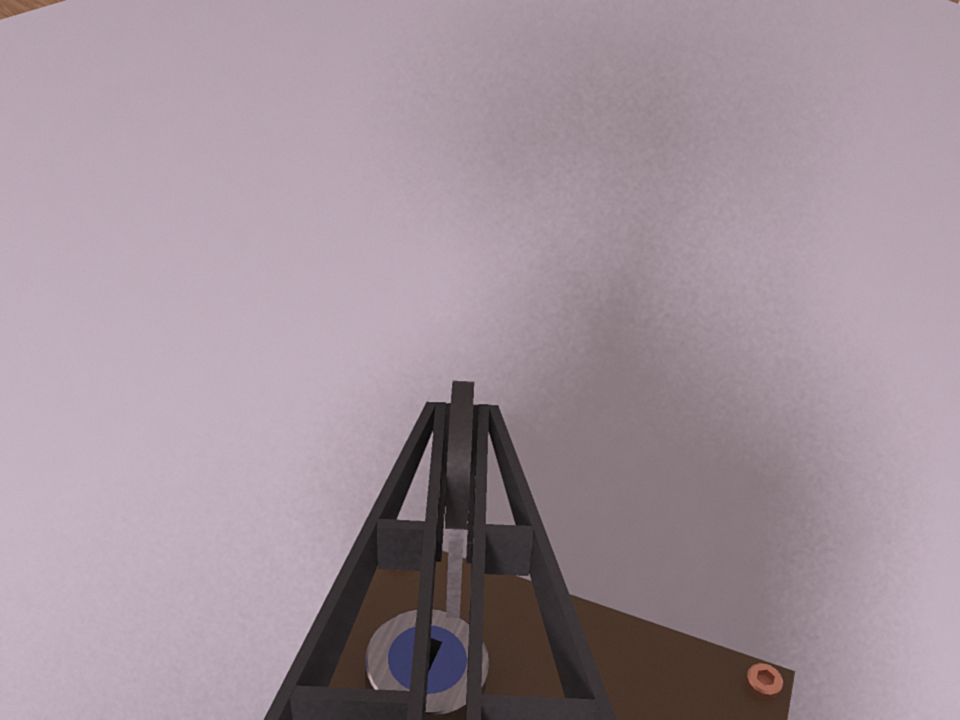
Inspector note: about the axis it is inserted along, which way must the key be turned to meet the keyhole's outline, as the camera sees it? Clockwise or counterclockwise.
clockwise

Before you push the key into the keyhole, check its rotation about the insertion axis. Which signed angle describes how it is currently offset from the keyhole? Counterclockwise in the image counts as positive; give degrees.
+18.2°

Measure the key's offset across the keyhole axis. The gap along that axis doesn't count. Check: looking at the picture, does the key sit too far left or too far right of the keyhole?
Too far right

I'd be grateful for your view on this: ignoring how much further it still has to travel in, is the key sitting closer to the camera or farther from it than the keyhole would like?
closer

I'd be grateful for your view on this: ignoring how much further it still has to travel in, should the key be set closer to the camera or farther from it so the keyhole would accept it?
farther

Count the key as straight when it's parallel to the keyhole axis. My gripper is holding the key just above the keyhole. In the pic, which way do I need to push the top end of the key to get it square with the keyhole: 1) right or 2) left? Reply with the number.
1
